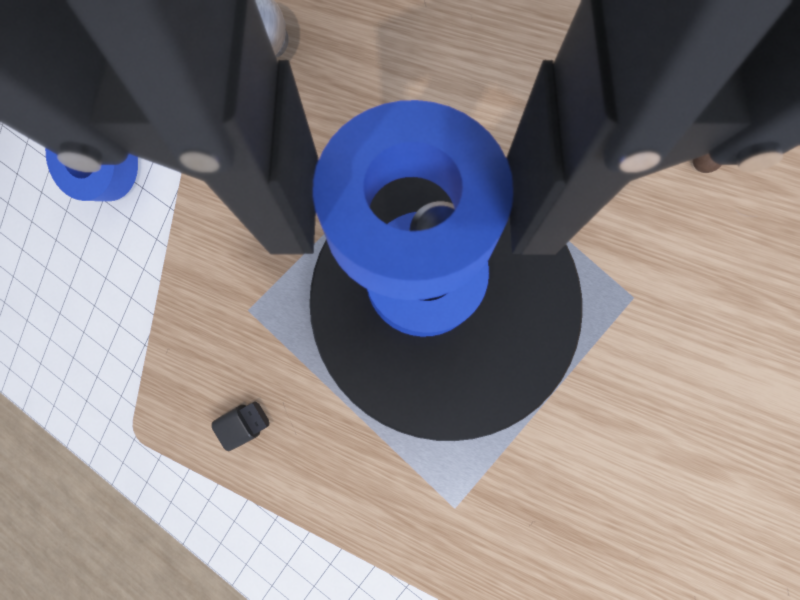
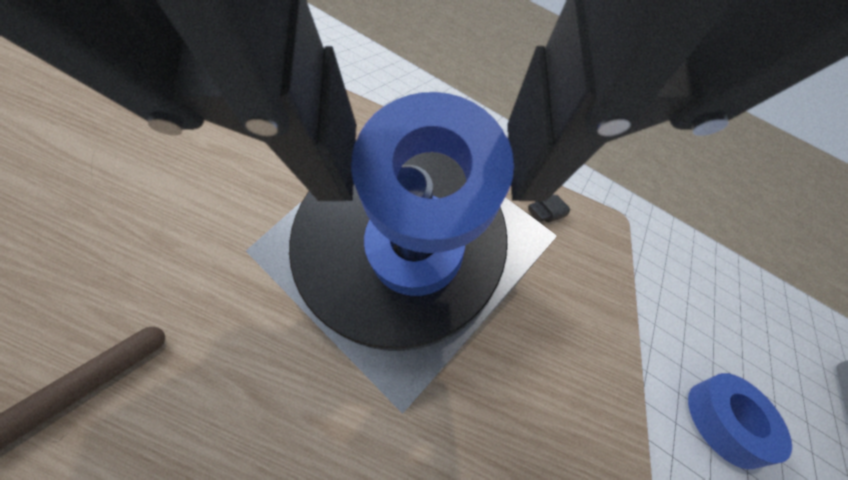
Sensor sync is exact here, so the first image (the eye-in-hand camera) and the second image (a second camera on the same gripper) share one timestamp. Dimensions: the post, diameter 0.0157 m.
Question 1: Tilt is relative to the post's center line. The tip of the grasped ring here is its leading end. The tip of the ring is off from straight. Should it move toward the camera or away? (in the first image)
away
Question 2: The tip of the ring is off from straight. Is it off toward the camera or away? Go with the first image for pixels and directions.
toward
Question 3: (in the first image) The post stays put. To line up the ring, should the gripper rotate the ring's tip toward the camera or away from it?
Rotate the tip 5° away from the camera.
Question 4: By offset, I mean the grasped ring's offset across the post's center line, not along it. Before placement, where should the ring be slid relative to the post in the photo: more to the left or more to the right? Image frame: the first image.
It should be slid more to the right.
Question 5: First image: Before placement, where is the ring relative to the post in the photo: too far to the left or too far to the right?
It's too far to the left.
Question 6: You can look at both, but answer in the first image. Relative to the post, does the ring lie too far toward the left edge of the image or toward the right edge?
It lies too far toward the left edge.
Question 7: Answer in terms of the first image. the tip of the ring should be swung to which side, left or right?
left
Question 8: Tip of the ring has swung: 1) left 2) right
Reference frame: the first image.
2
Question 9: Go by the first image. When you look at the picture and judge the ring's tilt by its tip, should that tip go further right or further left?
The tip should go further left.
